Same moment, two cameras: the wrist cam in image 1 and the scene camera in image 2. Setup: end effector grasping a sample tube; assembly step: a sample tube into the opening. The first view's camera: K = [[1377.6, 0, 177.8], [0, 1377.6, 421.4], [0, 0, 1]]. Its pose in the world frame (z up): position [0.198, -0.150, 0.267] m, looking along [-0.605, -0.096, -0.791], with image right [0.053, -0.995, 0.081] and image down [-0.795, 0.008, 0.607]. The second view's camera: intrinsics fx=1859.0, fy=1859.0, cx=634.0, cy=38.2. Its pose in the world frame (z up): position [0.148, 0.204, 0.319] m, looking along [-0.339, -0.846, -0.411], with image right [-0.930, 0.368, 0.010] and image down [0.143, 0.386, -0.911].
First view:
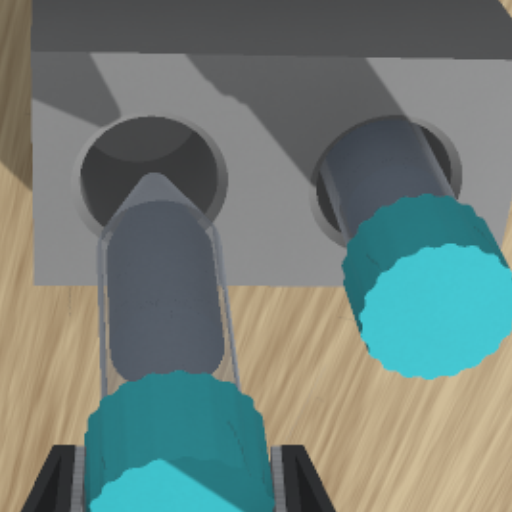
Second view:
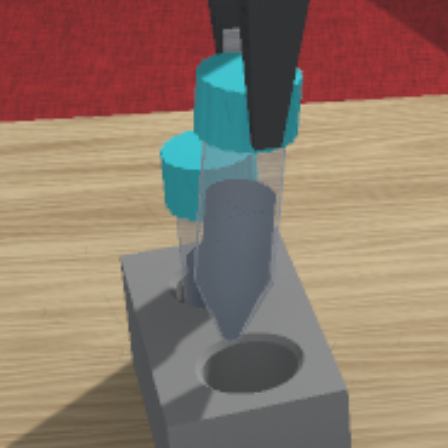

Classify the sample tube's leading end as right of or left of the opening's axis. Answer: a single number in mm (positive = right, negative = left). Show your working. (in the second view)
Leading end at (230, 338), opening at (249, 362)
Gap along the axis ≈ 7.6 mm
Pushed straight in, it lands at (232, 366)
Its miss has a component of 17.4 px left
Scale that way ≈ 4.4 px/mm
Offset = 17.4 / 4.4 = 4.0 mm
Final answer: -4.0

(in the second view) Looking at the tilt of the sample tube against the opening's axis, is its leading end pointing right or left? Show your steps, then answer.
Leading end at (230, 338)
50 mm back along its center line: (244, 144)
If it were straight, that would be at (212, 146)
The difference has a component of 32.6 px right
At about 4.65 px/mm, that's 32.6 / 4.65 = 7.0 mm
Its rear end leans asin(7.0 / 50) = 8° that way, so its leading end points left
Final answer: left

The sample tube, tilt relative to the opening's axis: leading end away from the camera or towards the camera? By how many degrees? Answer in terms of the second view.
0°
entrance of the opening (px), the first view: (149, 184)
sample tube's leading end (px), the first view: (153, 184)
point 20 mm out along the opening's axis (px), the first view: (158, 248)
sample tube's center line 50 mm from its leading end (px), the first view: (172, 417)
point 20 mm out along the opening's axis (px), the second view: (243, 289)
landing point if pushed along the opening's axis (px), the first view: (150, 162)
